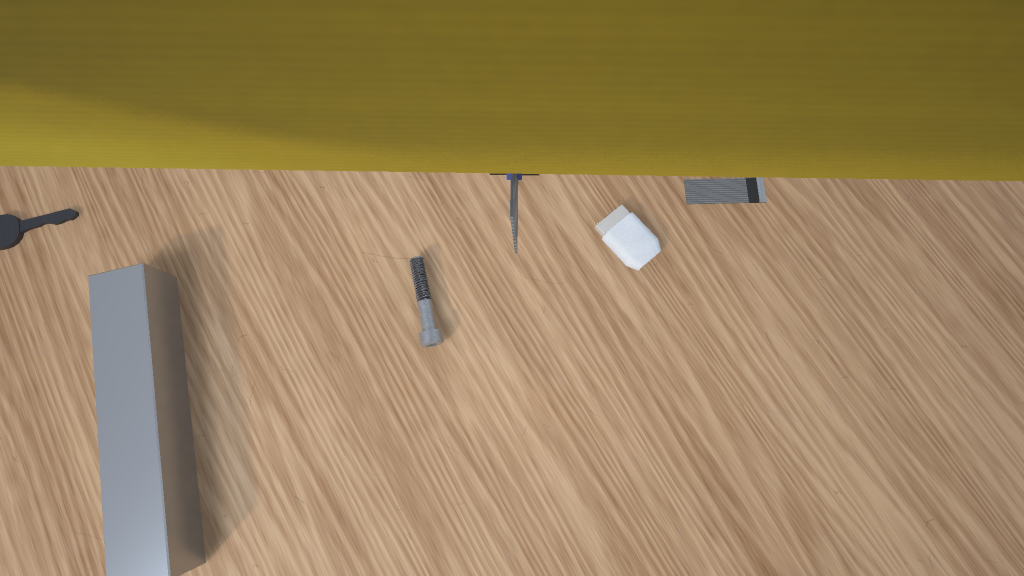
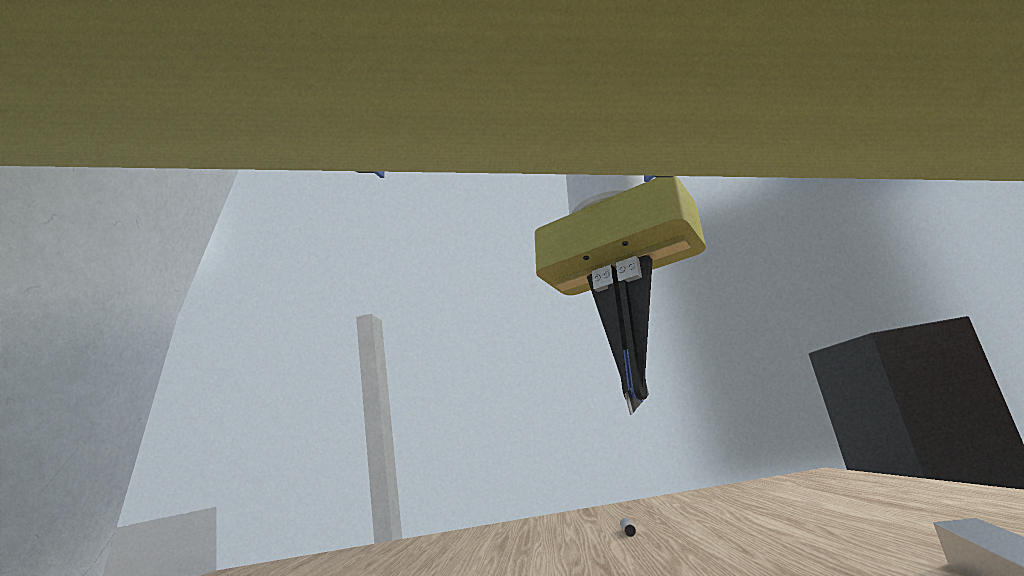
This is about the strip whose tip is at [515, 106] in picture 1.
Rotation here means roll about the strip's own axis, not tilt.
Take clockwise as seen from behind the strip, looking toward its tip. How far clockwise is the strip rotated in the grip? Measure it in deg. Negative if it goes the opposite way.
-5
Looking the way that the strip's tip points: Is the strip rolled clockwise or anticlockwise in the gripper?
Anticlockwise
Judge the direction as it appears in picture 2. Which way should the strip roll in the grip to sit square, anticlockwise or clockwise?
Anticlockwise
